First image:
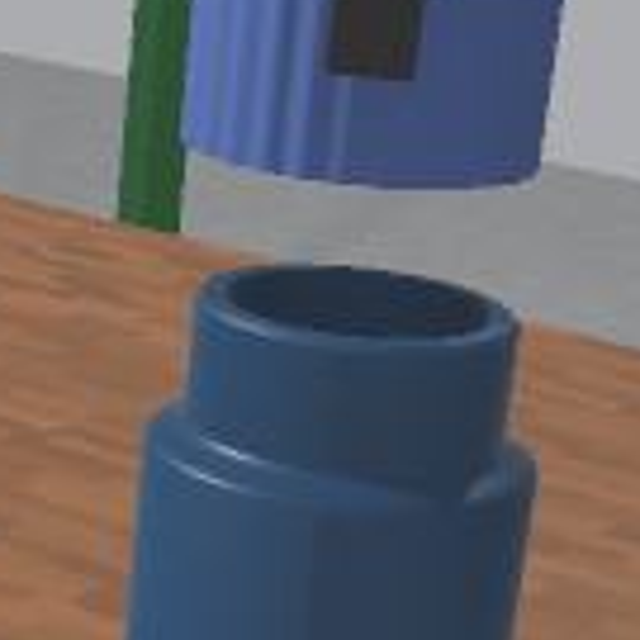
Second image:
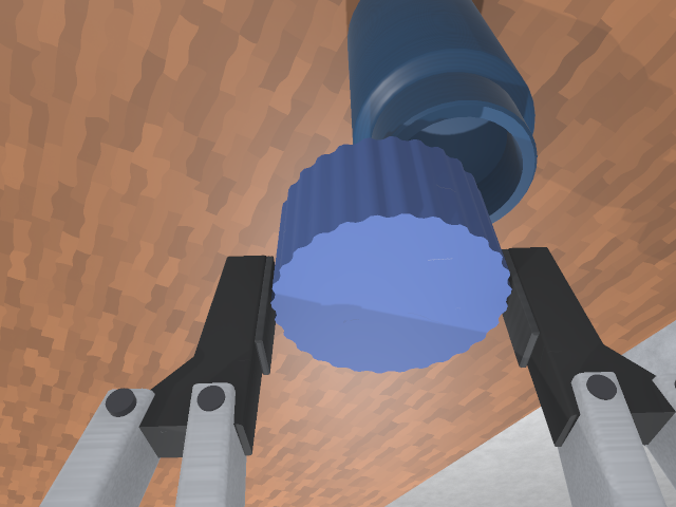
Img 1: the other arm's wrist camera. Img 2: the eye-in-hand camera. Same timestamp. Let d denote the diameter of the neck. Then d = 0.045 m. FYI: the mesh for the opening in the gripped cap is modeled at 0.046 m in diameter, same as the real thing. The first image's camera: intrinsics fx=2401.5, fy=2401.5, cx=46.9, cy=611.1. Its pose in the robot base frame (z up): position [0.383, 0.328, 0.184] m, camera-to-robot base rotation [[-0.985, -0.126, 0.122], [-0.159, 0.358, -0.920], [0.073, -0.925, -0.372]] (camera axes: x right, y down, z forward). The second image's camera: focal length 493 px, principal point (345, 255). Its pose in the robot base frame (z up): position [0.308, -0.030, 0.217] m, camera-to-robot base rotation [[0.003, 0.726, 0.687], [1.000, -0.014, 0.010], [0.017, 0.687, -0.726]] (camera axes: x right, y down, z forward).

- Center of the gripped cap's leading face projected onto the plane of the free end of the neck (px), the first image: (344, 265)
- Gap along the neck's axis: 16.8 mm
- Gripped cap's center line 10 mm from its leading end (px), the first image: (366, 80)
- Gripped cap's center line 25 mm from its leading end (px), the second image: (389, 299)
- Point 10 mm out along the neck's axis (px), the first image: (366, 231)
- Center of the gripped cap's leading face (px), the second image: (381, 225)
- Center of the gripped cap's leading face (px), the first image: (358, 151)
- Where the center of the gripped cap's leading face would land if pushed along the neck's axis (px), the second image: (377, 187)
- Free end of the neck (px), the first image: (357, 303)
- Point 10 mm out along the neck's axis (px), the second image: (461, 199)
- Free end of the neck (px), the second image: (454, 177)
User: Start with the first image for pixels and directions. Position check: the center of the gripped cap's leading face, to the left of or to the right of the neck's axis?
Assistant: Left
